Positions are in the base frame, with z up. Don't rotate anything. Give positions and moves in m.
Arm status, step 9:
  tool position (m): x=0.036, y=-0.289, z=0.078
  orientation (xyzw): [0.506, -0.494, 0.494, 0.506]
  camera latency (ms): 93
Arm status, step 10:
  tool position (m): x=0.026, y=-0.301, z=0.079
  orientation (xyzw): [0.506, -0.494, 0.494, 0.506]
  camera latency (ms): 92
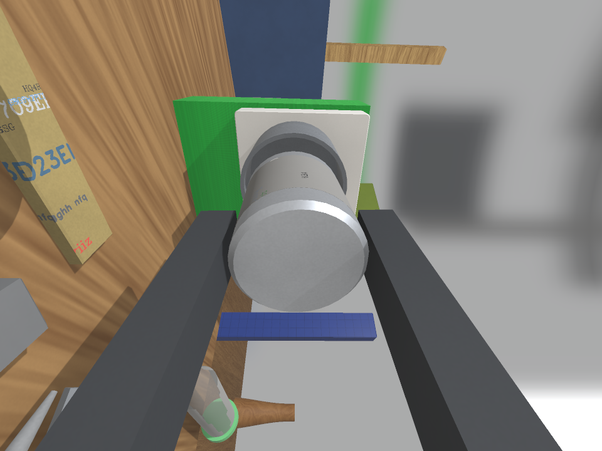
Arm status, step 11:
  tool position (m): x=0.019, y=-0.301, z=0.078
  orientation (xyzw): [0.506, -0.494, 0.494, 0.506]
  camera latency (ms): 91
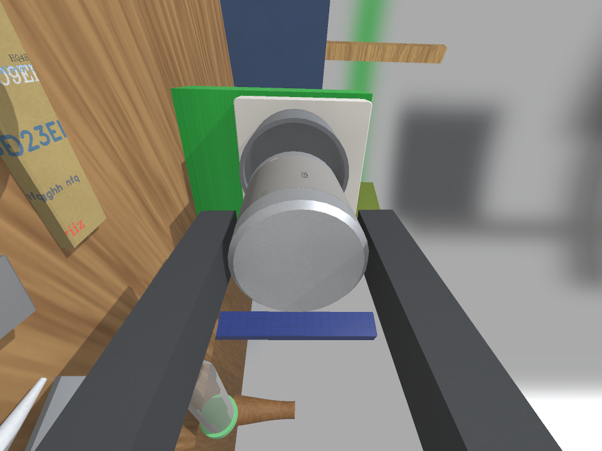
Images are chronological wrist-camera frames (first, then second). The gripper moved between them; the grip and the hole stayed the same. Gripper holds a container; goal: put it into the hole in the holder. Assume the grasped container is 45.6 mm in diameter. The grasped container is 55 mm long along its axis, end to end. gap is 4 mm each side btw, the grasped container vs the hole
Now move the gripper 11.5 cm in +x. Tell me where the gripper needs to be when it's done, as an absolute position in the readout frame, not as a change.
x=0.134, y=-0.301, z=0.078
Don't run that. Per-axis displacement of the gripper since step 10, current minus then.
x=-0.007, y=0.000, z=-0.001
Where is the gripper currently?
x=0.019, y=-0.301, z=0.078
